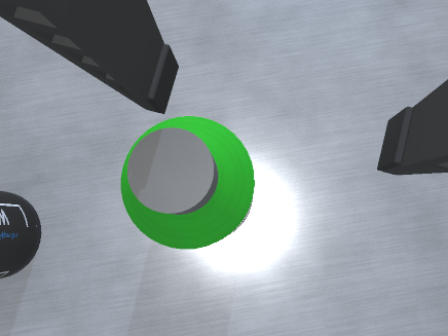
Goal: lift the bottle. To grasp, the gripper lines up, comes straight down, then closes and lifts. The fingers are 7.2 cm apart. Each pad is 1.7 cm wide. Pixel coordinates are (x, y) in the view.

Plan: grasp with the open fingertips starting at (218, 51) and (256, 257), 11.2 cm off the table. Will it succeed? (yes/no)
no
